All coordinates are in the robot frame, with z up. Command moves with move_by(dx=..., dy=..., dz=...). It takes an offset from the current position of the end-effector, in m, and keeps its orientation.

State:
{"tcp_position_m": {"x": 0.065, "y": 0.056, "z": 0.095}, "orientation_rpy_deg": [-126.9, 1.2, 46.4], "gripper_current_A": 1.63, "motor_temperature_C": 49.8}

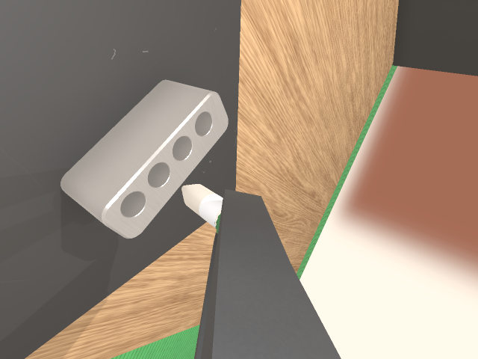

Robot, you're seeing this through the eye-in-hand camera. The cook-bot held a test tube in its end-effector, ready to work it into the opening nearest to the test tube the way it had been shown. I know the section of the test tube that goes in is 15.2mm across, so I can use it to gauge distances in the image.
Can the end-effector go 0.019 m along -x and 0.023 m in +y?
move_by(dx=-0.019, dy=0.023, dz=0.000)
